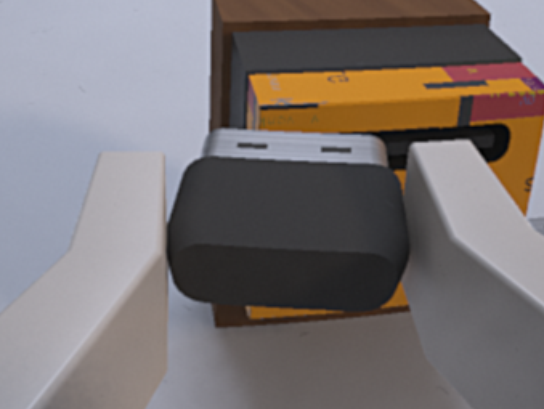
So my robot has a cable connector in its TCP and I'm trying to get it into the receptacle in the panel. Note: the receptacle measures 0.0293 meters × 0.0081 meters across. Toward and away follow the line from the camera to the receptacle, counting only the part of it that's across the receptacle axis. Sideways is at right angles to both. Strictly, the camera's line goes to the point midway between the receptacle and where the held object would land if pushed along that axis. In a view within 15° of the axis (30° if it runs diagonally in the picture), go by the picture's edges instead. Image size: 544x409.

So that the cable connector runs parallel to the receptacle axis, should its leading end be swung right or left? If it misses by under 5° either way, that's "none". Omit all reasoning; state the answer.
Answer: left
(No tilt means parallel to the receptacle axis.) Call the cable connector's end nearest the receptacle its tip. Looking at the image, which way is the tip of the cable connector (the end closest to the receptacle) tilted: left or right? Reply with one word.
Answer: right
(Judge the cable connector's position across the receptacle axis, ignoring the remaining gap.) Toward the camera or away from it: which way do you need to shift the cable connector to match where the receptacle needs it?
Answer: Away
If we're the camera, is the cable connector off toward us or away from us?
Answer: toward us
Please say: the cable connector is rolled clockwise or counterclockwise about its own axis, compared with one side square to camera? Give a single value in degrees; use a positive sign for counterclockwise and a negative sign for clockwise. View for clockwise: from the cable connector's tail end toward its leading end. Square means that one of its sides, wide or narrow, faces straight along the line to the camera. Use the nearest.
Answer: 1
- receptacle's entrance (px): [434, 148]
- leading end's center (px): [294, 153]
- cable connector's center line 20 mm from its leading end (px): [288, 223]
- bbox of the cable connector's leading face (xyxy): [203, 128, 385, 176]
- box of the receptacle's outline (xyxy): [353, 122, 510, 172]
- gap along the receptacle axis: 4.7 mm
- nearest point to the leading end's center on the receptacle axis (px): [443, 161]
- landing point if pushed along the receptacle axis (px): [289, 139]
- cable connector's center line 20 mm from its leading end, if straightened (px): [321, 221]
